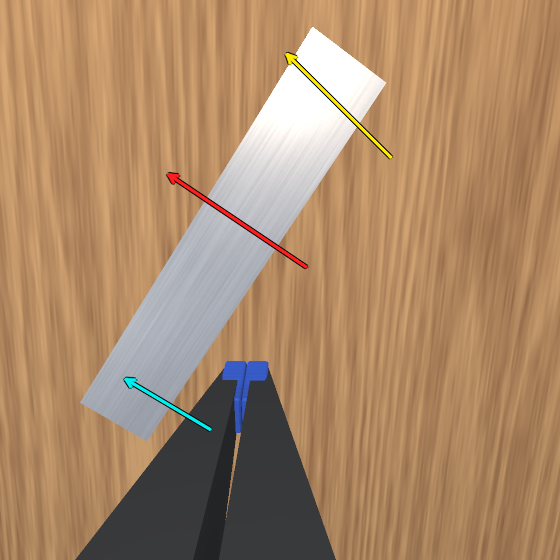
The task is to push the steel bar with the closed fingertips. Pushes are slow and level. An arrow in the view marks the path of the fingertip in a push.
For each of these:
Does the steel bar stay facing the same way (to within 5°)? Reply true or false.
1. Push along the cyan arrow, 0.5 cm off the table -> false
